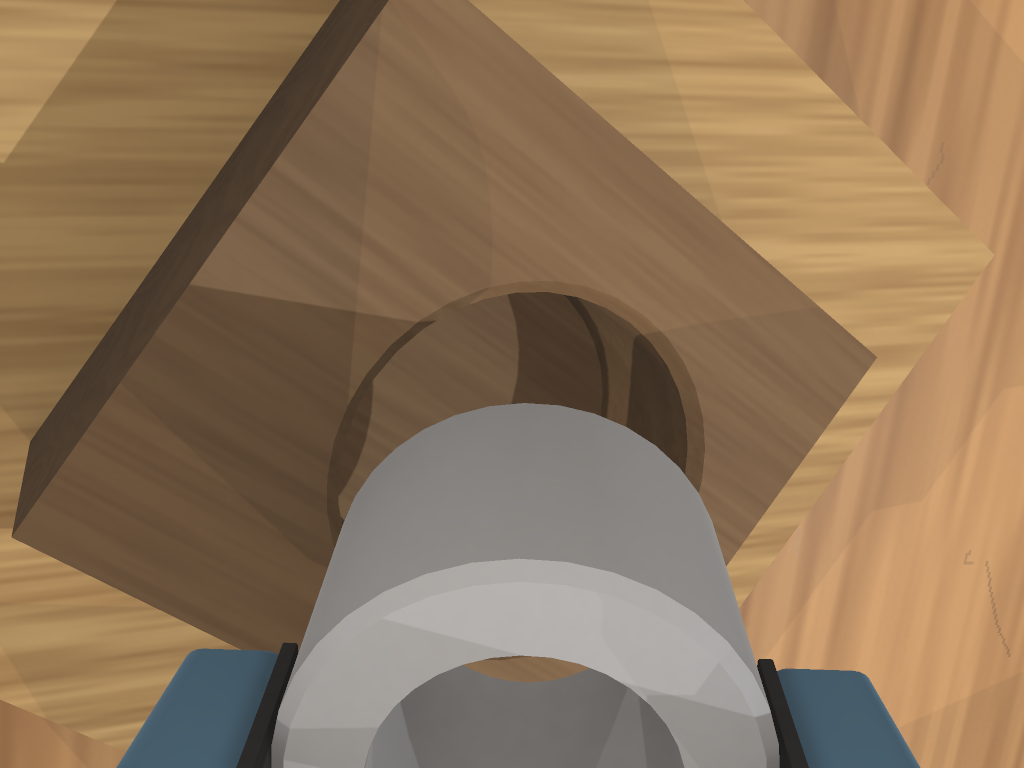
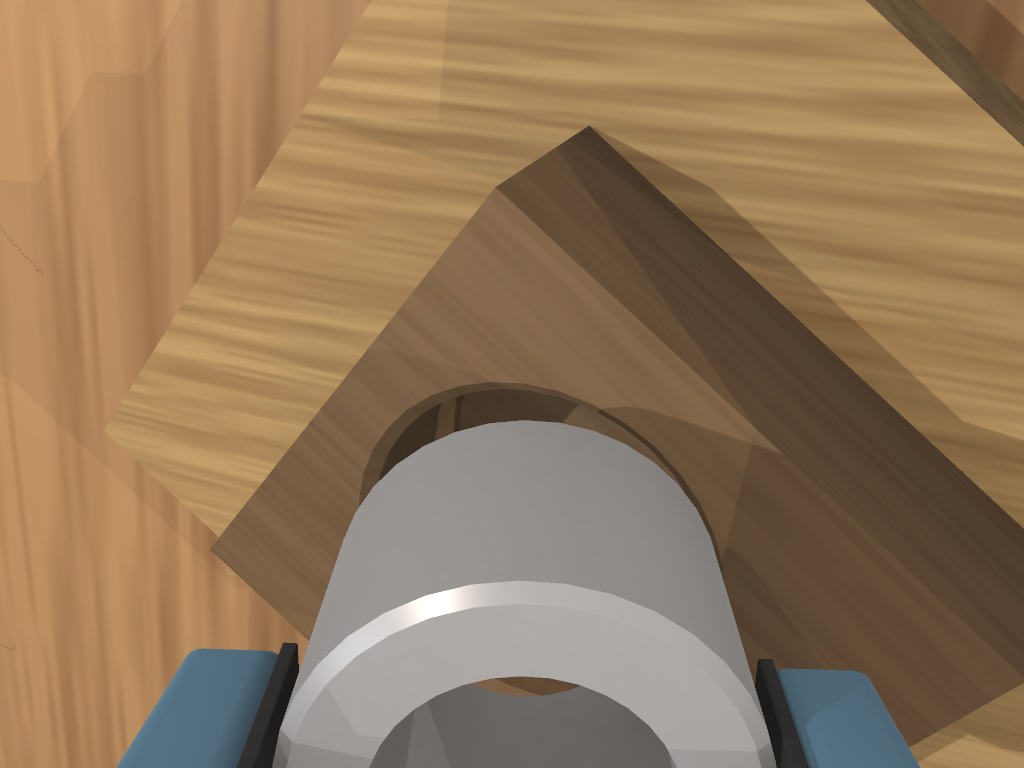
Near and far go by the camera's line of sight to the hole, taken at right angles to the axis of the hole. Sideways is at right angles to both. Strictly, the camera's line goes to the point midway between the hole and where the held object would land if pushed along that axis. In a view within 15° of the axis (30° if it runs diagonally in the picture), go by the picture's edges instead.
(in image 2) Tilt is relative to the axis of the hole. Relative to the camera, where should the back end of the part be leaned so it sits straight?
Away from the camera
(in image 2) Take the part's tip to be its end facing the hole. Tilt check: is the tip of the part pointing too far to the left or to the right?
left
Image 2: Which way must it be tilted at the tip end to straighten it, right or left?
right
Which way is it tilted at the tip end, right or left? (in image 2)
left
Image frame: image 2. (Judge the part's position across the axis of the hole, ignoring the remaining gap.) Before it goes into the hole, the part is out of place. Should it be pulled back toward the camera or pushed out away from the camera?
Pushed out
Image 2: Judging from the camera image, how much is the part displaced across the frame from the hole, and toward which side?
1.5 mm toward the right
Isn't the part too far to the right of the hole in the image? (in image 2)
Yes
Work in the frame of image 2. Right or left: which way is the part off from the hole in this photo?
It's off to the right.
